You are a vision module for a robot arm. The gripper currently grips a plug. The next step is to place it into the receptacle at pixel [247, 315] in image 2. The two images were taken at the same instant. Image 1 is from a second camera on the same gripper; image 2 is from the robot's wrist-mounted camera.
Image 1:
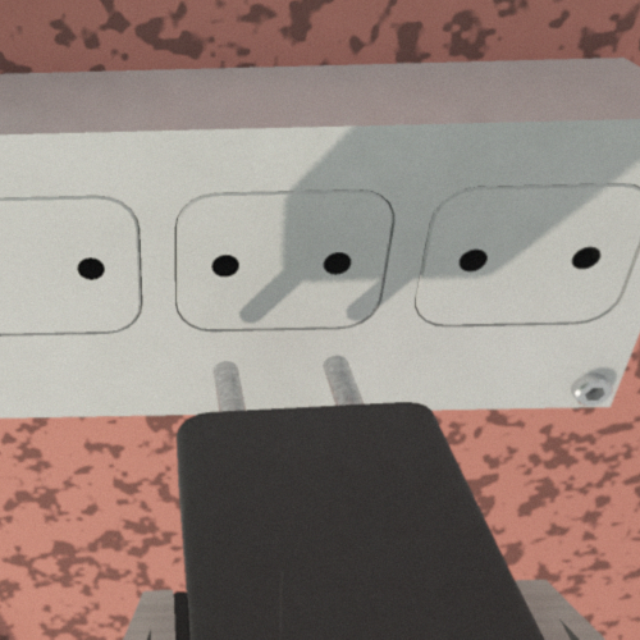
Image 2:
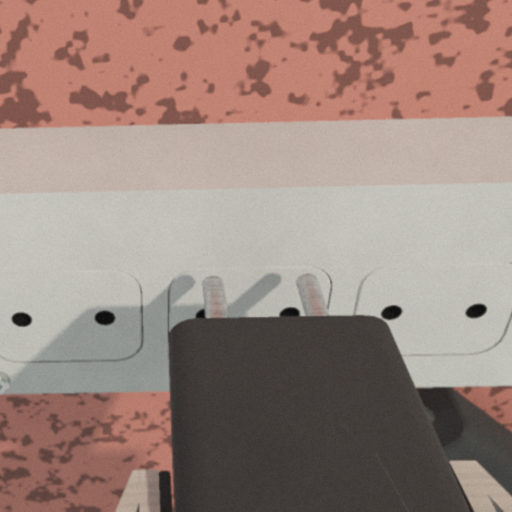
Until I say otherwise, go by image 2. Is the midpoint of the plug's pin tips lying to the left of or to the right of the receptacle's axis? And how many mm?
Right, 4.1 mm
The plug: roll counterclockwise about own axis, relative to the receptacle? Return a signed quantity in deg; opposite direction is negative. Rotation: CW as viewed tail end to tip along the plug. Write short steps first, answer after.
Across its tip, its midline runs from (202,281) to (316,279)
Matched to the receptacle, that would run from (202,280) to (316,280)
So it's rolled about 1° counterclockwise
=> 1
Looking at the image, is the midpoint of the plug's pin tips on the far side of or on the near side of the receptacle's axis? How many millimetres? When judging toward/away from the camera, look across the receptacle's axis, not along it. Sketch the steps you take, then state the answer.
Image 2: tip at (259,280), receptacle at (247,315)
Image 1: tip at (279,365), receptacle at (281,264)
Let g be the gap along the axis, d the offset away from image 2's camera, and s the offset to the right in image 2
s ≈ 4.1 mm
In image 2 it looks -6.2 mm out along the axis: 0.74 g + 0.68 d - 0.01 s = -6.2
In image 1 it looks 16.7 mm out along the axis: 0.6 g - 0.8 d - 0.04 s = 16.7
Solving: g = 6.5 mm, d = -16.2 mm
=> Near side, 16.2 mm
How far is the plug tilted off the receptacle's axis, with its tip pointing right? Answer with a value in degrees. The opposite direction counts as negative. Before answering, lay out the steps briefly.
Tip at (259,280)
30 mm back along its center line: (288,413)
If it were straight, that would be at (292,412)
The difference has a component of 4.0 px left
At about 6.24 px/mm, that's 4.0 / 6.24 = 0.6 mm
Its tail end leans asin(0.6 / 30) = 1° that way, so its tip points right
=> 1
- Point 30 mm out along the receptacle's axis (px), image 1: (318,396)
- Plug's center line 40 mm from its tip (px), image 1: (339,591)
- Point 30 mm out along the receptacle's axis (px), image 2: (274,439)
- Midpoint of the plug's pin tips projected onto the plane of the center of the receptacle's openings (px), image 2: (253,259)
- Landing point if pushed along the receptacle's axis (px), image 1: (274,340)
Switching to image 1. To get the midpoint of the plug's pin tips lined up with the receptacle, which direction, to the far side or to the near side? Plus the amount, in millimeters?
Near side, 16.1 mm
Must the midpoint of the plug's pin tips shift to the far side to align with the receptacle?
No
